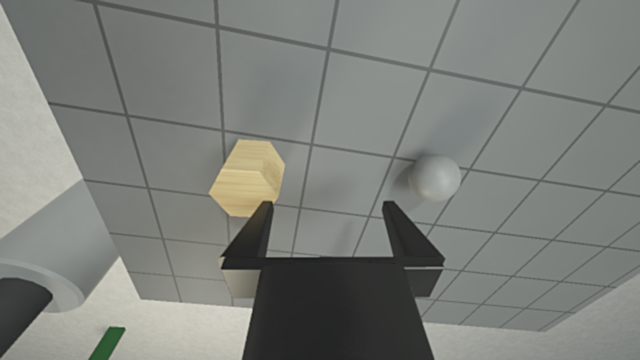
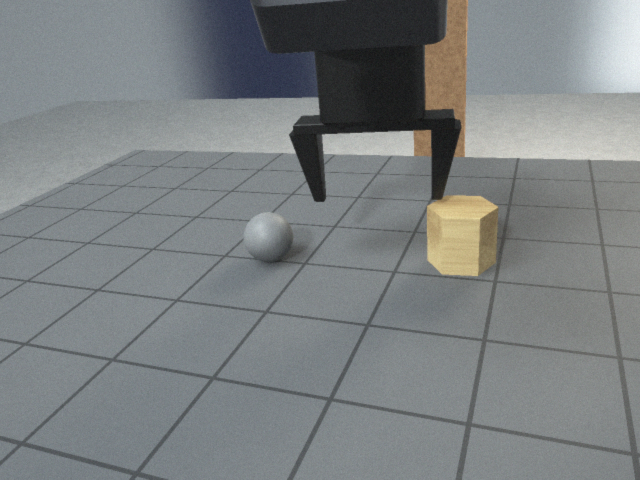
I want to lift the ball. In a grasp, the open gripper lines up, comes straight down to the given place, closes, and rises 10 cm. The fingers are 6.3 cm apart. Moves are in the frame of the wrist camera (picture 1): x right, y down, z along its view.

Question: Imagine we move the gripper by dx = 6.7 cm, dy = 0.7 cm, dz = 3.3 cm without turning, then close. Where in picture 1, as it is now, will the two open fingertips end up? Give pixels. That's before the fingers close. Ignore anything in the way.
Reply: (376, 211) and (464, 211)

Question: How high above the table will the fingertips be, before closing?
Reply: 1.7 cm

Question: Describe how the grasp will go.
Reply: The fingers miss it, and close on air.

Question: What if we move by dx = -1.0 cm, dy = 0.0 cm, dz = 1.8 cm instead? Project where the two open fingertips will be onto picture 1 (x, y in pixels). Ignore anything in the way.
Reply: (263, 202) and (359, 202)

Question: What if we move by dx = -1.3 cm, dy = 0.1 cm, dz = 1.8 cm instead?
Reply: (258, 203) and (355, 203)

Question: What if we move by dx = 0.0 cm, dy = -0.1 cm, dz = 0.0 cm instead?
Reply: (273, 204) and (382, 204)

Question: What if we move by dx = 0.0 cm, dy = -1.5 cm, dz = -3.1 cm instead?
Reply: (260, 180) and (399, 179)

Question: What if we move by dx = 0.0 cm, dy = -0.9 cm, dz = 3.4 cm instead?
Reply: (282, 188) and (370, 188)

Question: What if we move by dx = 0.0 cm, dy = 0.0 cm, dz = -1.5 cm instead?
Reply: (268, 208) and (389, 208)

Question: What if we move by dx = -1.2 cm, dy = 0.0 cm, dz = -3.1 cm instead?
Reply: (232, 213) and (372, 212)
